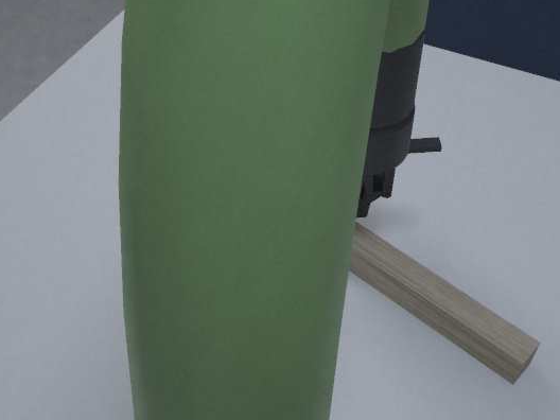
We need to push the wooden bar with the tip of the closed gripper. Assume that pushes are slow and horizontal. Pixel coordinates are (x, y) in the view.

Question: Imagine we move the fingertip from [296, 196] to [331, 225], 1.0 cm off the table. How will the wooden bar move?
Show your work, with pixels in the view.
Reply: In the view, it goes mostly right.
The center of mass is at [407, 283].
The push's line passes through the center of mass.
Pushing right, through the center of mass, slides it with almost no turn.
Answer: It slides along with almost no turn.
